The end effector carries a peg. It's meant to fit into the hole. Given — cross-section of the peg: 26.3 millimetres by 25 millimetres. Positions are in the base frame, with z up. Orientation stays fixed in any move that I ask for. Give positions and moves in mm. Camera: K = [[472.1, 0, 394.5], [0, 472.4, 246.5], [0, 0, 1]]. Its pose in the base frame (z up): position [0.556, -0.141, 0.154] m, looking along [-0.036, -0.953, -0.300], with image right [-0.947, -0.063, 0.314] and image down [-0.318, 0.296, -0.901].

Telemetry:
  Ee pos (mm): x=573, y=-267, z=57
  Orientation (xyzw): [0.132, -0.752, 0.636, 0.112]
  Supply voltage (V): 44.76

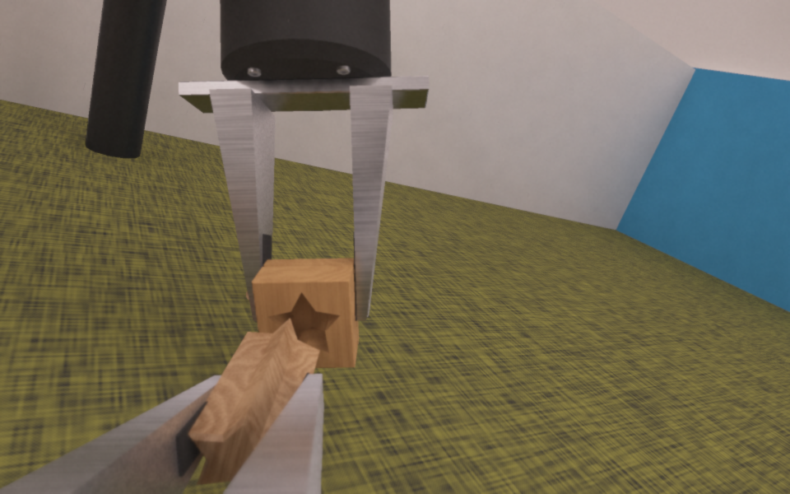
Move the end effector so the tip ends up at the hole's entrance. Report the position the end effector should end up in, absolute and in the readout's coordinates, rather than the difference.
x=569, y=-279, z=62
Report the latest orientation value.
[0.132, -0.752, 0.636, 0.112]
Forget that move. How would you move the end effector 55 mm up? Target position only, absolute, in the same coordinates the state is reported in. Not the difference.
x=573, y=-267, z=112
